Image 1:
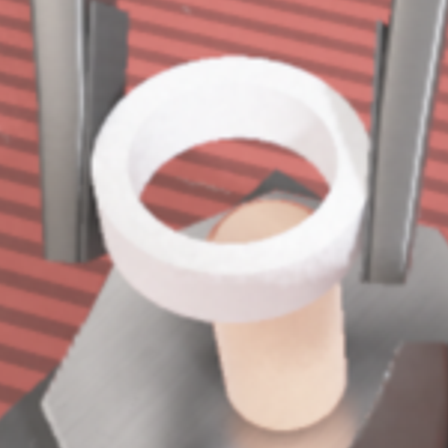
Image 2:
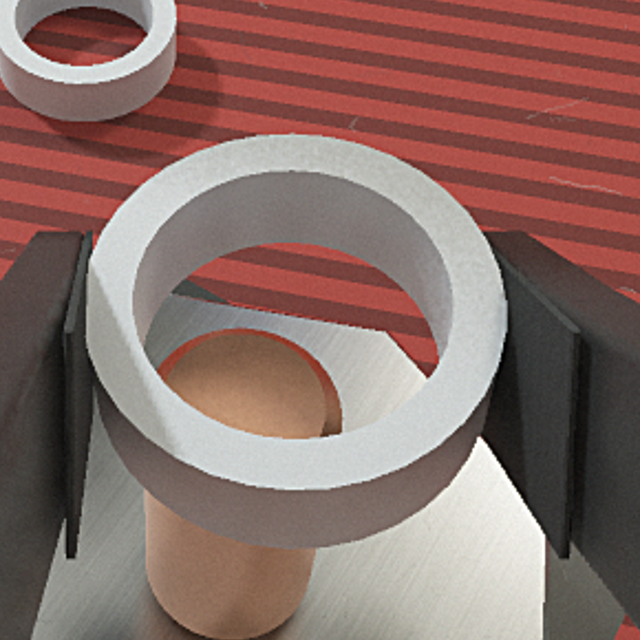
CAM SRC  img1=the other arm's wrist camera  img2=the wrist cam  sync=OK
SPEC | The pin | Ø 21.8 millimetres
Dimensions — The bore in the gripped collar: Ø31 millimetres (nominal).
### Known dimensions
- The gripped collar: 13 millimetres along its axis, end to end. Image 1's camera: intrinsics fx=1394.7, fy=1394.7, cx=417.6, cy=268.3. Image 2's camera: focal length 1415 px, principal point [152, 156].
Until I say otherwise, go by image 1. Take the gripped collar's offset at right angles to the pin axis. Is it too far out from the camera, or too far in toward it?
Too far out from the camera, 1 mm.

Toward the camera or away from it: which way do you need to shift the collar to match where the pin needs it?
Toward

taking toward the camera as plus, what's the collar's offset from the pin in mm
-1 mm

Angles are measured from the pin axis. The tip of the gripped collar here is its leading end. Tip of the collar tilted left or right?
Left

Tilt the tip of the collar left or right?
Right

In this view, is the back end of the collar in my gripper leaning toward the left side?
No

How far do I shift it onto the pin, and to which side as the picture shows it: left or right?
4 mm to the right

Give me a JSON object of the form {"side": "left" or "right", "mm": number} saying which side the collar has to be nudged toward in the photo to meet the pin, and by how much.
{"side": "right", "mm": 4}
